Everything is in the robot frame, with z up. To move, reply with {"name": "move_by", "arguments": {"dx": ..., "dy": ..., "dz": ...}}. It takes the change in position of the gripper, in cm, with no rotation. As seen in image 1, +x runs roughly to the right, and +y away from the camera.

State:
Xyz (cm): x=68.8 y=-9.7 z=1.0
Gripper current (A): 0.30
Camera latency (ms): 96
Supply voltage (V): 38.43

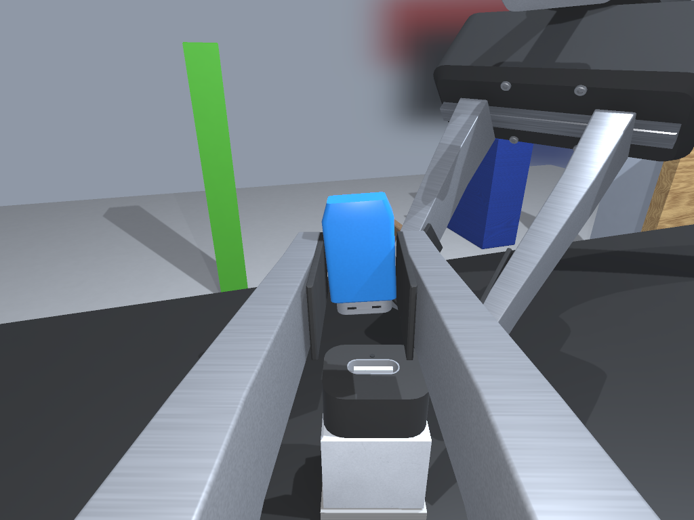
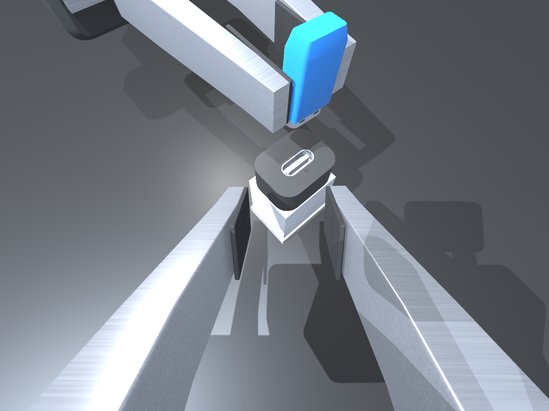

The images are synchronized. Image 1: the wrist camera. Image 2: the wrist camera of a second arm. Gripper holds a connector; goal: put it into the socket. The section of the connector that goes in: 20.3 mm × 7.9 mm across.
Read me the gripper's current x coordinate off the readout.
68.8 cm
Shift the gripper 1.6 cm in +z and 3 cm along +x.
{"name": "move_by", "arguments": {"dx": 3.0, "dy": 0.0, "dz": 1.6}}
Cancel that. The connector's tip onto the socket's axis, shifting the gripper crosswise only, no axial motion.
{"name": "move_by", "arguments": {"dx": 0.4, "dy": 0.5, "dz": 0.0}}
